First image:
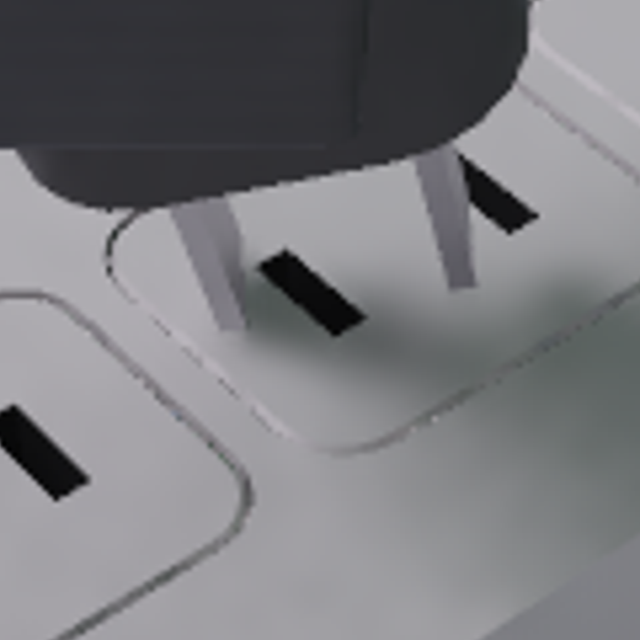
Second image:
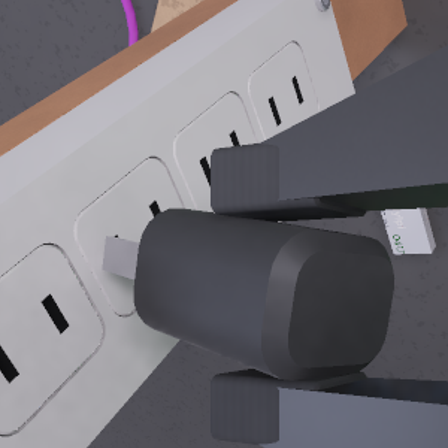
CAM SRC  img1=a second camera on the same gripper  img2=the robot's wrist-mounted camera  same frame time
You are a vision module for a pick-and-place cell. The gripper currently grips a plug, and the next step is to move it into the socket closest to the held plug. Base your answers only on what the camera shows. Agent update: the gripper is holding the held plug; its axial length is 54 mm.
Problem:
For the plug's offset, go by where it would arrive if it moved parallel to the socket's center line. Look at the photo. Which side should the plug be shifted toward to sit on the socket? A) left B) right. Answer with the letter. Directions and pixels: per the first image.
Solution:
B

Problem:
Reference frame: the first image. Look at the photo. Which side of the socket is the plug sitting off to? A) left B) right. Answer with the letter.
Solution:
A

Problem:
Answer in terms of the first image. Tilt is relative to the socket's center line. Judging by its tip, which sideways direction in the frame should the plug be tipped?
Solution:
Left

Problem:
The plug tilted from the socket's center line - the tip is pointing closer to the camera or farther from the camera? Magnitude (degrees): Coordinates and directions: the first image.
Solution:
9.9° farther

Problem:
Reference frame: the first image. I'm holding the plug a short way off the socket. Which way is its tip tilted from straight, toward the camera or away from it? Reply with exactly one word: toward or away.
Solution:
away

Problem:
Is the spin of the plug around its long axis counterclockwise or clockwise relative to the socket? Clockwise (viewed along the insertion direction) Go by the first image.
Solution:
clockwise

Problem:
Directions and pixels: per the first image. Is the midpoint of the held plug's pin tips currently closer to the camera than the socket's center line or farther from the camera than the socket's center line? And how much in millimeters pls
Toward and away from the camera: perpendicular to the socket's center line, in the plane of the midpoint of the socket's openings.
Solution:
4 mm closer

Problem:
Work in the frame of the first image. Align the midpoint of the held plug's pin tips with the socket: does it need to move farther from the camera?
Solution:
yes
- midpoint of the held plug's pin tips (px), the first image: (345, 267)
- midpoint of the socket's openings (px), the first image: (397, 241)
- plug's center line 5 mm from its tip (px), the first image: (326, 211)
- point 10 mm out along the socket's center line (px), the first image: (403, 103)
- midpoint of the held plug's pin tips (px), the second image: (136, 255)
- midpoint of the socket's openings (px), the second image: (140, 235)
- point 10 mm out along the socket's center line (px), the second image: (179, 234)
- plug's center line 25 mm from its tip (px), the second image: (216, 276)
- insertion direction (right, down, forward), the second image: [-0.83, -0.03, 0.55]
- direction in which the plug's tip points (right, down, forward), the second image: [-0.68, -0.18, 0.71]
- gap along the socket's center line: 2 mm
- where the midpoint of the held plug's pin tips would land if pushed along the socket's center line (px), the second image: (128, 255)
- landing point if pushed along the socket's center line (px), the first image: (344, 294)
